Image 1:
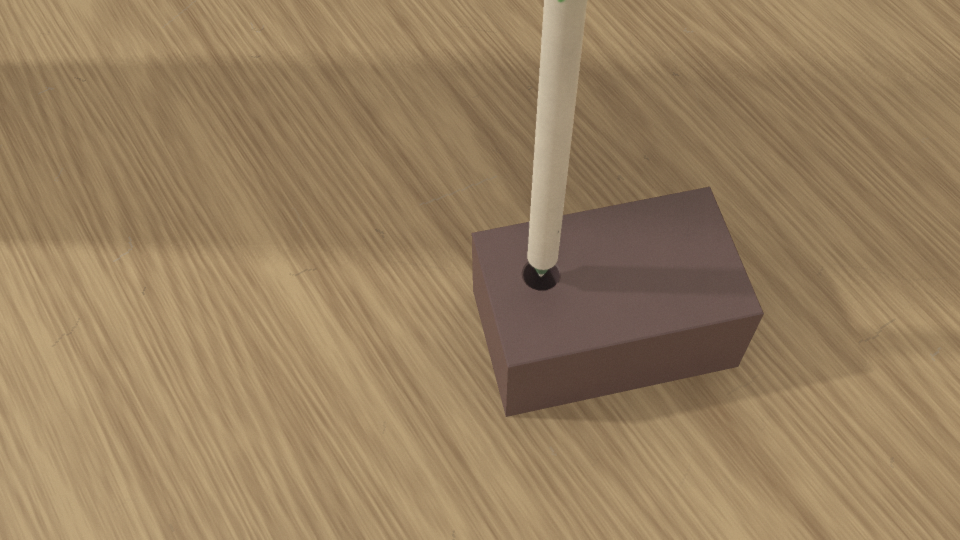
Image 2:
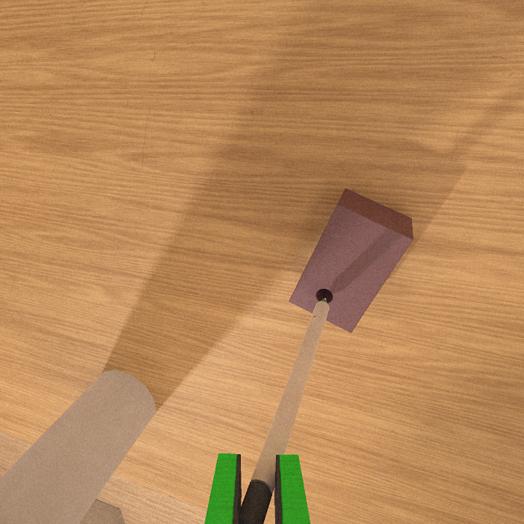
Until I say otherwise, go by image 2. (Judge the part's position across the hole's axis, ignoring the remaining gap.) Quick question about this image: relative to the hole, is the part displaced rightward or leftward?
It's displaced rightward.

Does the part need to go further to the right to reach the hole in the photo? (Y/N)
N

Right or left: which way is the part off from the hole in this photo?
It's off to the right.
